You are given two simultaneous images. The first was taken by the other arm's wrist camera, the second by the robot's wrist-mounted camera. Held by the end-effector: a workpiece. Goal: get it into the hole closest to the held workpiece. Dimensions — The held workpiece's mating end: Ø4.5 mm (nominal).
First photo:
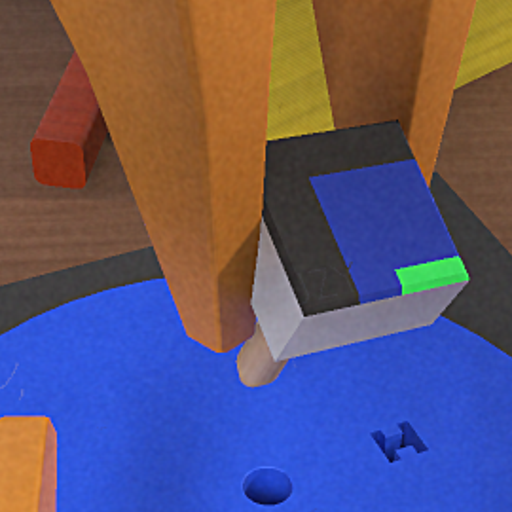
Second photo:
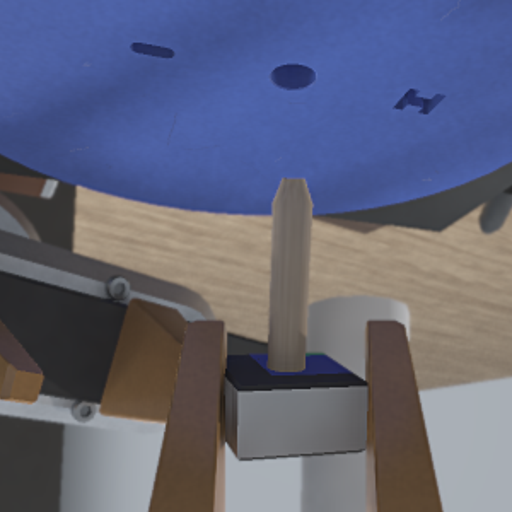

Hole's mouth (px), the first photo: (267, 485)
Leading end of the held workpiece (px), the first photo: (250, 376)
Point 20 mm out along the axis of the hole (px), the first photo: (274, 347)
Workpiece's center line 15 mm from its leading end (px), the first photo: (296, 303)
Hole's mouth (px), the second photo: (293, 77)
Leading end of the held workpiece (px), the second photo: (293, 178)
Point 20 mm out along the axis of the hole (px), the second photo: (291, 243)
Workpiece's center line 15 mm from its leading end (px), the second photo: (288, 313)
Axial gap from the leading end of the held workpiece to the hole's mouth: 13.7 mm
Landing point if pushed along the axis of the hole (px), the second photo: (295, 61)
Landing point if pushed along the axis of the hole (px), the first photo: (248, 467)

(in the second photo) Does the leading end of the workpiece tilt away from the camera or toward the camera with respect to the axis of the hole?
Toward

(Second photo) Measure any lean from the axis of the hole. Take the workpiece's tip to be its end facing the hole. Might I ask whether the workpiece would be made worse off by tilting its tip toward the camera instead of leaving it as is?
Yes

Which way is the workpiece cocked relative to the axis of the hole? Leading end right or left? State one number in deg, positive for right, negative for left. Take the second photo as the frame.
2

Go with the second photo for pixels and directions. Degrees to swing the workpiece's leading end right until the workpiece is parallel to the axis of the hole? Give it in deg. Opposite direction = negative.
-2

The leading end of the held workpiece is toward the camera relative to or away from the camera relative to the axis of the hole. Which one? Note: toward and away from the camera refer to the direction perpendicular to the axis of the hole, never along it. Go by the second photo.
Toward

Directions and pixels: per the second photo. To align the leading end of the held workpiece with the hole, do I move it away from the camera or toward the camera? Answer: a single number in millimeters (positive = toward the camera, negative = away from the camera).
-3.3
